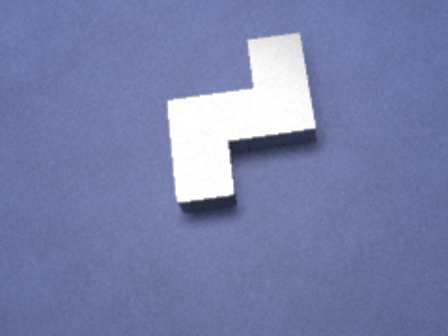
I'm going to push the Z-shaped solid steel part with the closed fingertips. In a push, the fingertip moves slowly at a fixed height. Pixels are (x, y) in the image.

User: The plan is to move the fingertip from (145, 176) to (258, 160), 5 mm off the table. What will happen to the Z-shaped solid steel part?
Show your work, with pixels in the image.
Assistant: In the image, it goes mostly right.
The center of mass is at (242, 121).
The push's line passes below the center of mass.
Pushing right, below the center of mass, turns it counterclockwise.
Answer: It slides, and turns counterclockwise by about 30° (seen from above).
